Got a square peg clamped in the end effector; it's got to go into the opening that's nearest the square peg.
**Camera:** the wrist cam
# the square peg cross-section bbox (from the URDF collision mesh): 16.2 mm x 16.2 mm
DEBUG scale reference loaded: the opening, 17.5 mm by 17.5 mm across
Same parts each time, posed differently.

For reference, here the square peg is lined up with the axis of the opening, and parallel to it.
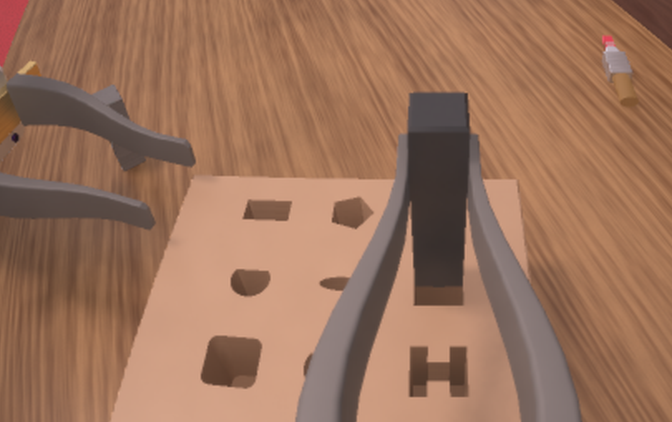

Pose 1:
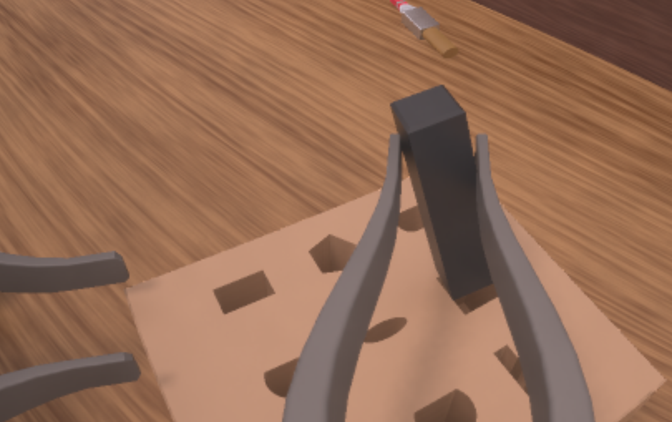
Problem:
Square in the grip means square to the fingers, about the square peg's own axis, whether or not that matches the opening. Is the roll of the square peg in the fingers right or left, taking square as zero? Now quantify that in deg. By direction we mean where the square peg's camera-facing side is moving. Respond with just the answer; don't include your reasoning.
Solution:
21° right
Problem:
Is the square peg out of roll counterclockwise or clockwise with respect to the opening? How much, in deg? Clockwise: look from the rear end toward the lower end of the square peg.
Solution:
13° clockwise
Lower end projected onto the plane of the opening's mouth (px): (464, 285)

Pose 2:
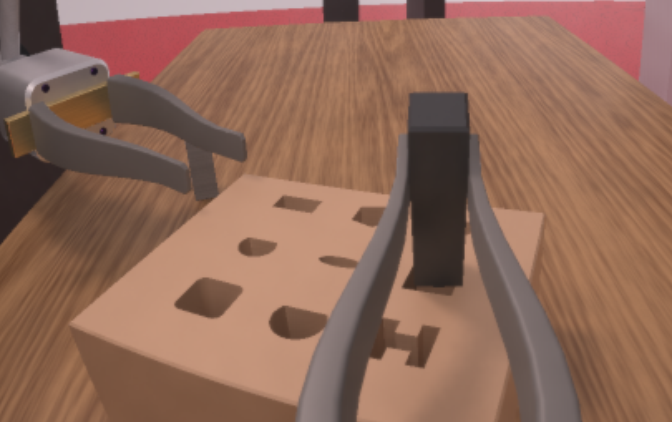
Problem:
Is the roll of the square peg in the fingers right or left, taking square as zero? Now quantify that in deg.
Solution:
0°
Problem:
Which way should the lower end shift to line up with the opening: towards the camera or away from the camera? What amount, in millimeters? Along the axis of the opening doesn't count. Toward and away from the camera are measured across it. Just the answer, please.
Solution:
1.3 mm towards
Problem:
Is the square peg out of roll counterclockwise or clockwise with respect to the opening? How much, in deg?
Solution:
15° counterclockwise
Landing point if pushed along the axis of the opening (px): (438, 275)

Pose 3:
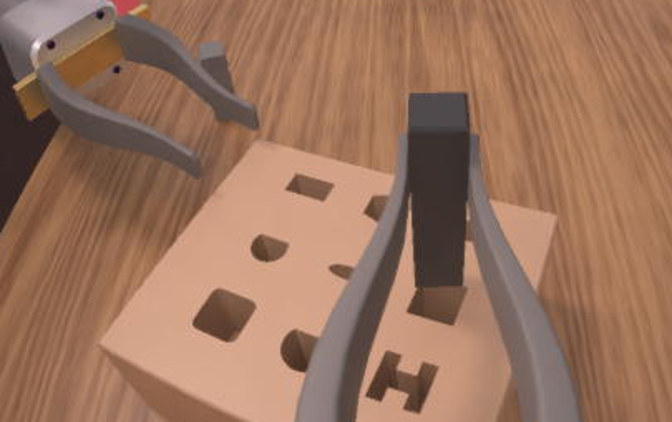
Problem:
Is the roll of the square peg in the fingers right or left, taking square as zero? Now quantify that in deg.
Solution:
1° right
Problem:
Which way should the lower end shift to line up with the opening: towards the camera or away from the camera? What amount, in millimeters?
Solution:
4.4 mm towards
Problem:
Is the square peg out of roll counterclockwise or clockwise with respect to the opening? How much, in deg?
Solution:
20° counterclockwise
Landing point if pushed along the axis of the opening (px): (438, 290)

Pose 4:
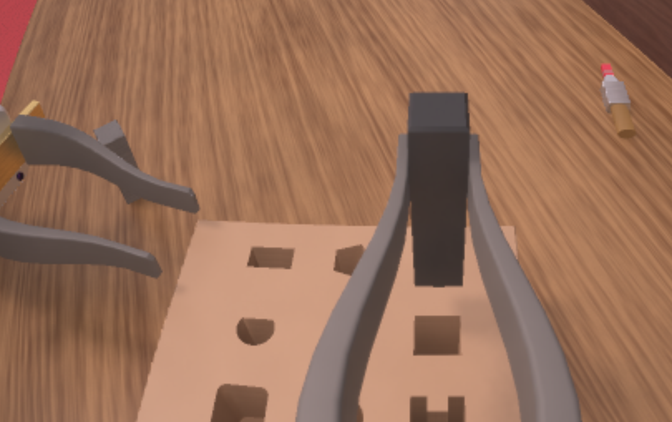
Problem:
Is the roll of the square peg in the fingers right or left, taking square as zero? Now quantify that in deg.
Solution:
0°
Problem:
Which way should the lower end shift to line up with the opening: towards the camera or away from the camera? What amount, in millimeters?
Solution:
10.1 mm towards
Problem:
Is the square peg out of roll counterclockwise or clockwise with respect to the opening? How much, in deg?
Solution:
0°
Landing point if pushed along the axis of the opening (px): (438, 312)

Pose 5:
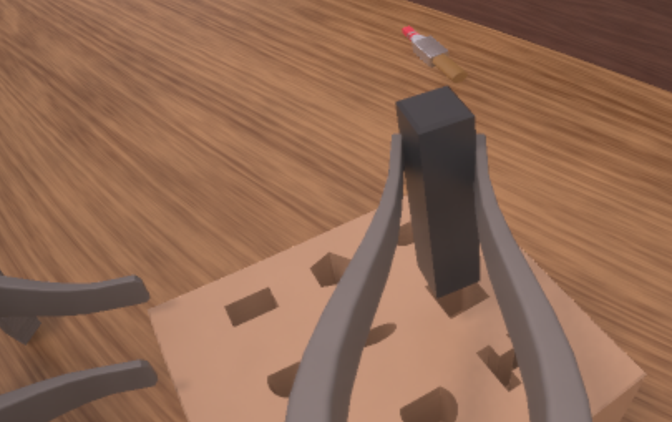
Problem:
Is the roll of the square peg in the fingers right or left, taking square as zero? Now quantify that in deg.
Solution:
25° right
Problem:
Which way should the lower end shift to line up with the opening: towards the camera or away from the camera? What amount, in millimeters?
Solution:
6.2 mm away
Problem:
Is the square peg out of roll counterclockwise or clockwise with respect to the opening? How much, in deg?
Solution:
8° clockwise
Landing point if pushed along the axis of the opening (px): (448, 305)

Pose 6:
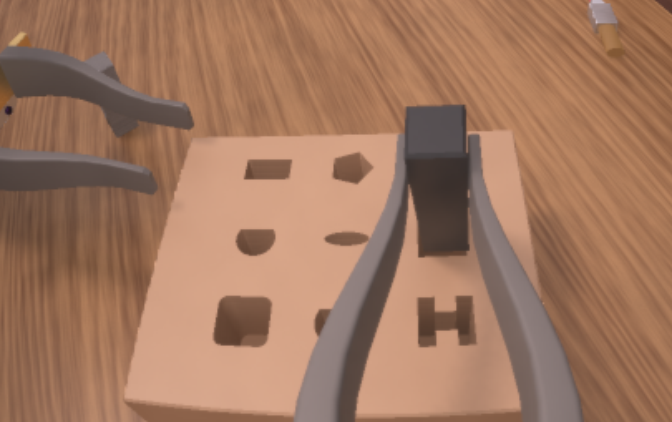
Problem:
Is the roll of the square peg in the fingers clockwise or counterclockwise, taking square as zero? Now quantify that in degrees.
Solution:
0°
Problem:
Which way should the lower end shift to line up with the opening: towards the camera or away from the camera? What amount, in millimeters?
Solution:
0.1 mm towards
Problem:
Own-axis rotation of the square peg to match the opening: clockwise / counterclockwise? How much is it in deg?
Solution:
3° counterclockwise
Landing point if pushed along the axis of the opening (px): (446, 236)

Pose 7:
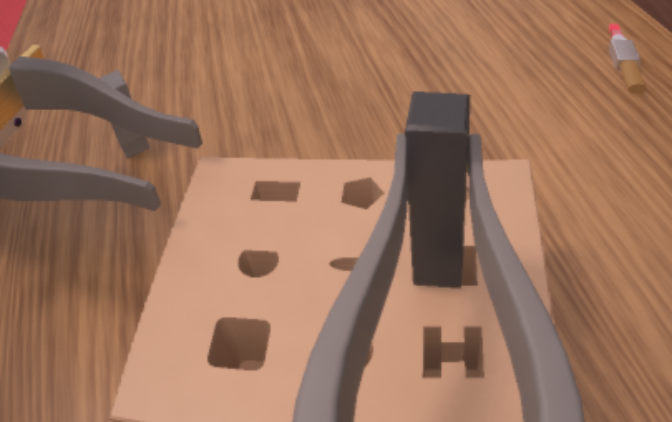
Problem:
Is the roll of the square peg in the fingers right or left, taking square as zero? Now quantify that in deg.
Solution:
5° left
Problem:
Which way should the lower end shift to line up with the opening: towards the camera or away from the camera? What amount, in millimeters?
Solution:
2.8 mm away
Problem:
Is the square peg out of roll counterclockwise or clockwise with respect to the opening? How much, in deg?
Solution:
5° clockwise
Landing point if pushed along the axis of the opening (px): (438, 271)
